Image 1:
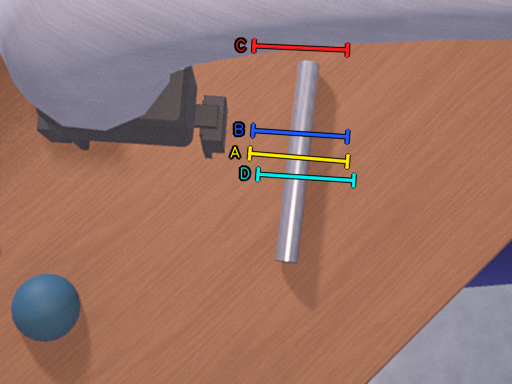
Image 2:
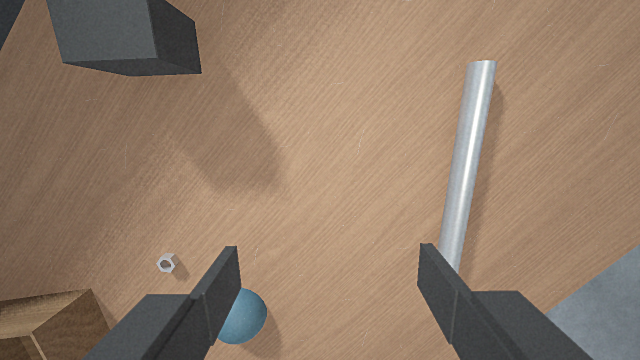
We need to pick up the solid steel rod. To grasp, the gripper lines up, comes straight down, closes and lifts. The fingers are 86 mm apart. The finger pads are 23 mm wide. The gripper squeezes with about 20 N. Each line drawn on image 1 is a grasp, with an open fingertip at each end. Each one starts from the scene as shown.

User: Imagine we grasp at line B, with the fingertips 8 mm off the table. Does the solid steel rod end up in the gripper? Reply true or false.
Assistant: true

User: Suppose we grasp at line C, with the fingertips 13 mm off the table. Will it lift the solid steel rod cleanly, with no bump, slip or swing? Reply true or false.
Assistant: false

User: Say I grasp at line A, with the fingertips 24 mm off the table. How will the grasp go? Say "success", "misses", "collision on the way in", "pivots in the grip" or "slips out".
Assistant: misses
